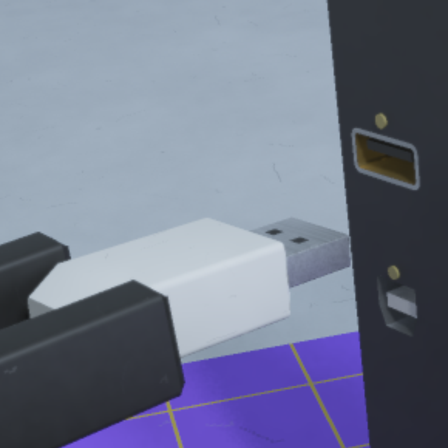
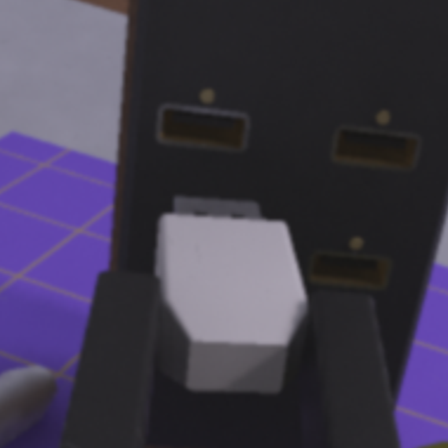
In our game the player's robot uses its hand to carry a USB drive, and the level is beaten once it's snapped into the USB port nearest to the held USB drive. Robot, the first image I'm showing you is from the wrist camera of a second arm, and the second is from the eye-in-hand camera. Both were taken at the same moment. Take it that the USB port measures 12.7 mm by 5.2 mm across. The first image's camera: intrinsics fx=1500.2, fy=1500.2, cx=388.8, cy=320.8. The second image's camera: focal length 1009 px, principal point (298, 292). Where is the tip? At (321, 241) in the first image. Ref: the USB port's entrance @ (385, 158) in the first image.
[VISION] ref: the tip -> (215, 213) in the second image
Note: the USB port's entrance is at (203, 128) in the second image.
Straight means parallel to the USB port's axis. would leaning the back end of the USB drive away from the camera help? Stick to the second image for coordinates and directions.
yes
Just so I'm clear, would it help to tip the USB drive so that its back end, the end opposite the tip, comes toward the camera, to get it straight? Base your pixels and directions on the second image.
No
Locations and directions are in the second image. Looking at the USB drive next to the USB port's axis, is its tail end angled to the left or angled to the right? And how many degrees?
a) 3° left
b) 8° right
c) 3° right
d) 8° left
c
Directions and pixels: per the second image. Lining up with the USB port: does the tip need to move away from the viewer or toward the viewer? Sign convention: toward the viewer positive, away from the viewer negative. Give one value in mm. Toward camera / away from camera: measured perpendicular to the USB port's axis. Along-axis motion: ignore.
7
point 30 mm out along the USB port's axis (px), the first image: (203, 221)
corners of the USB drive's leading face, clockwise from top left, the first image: (291, 216), (349, 234), (352, 266), (294, 247)
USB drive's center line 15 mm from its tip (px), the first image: (230, 272)
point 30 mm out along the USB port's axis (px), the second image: (204, 218)
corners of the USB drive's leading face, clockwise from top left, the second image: (175, 196), (257, 201), (254, 229), (172, 224)
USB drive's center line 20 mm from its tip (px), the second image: (224, 278)
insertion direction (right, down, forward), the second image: [-0.08, -0.52, 0.85]
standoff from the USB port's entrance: 14 mm
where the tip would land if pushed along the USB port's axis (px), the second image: (213, 172)
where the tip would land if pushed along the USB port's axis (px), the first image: (400, 211)
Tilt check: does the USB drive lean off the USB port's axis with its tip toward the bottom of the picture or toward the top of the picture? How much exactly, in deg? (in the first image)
down, 1°
